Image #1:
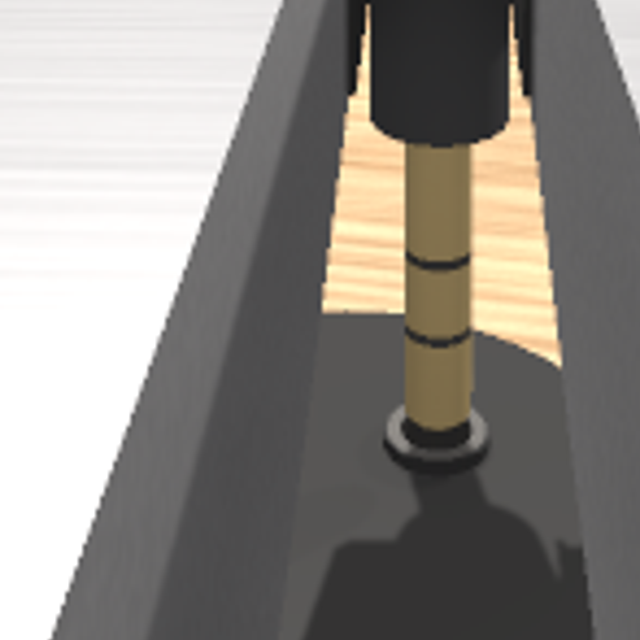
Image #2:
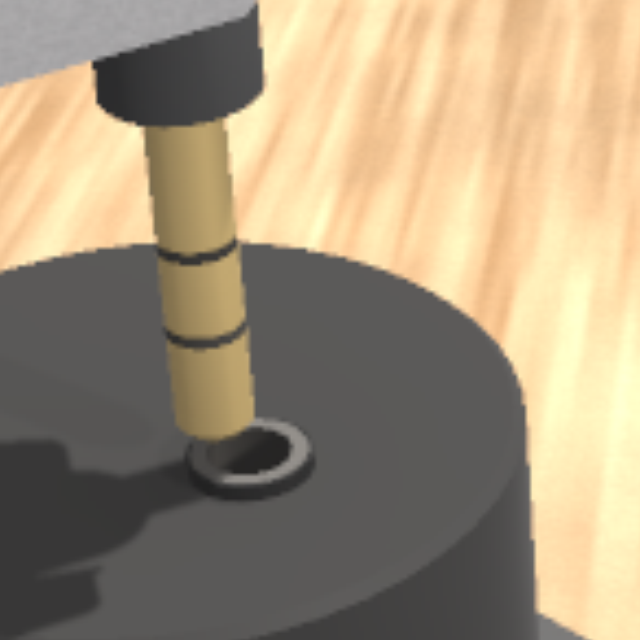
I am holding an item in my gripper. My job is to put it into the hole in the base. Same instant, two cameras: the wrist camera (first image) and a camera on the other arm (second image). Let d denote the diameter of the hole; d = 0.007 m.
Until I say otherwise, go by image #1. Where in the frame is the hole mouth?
[436, 428]
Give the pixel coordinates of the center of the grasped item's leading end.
[437, 416]
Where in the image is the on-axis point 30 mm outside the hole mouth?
[438, 135]
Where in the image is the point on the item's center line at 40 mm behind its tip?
[439, 13]
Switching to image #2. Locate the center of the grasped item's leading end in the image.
[216, 426]
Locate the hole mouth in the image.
[249, 451]
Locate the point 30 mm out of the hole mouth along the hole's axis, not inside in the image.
[215, 117]
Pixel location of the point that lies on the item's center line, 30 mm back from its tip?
[180, 89]
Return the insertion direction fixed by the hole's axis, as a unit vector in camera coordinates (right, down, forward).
[0.09, 0.91, 0.40]
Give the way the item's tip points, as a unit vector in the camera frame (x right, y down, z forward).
[0.09, 0.91, 0.40]
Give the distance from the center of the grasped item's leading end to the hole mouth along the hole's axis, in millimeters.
2.9 mm
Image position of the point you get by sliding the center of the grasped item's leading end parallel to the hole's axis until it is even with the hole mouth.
[219, 456]
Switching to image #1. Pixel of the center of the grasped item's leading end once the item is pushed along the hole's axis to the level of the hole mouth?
[437, 444]
